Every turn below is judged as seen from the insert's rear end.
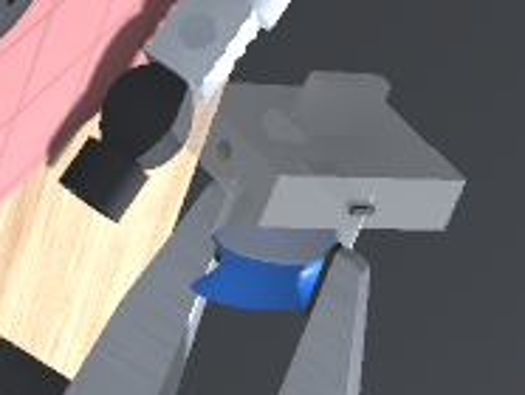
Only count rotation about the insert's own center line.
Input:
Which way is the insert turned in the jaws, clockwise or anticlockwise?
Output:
anticlockwise
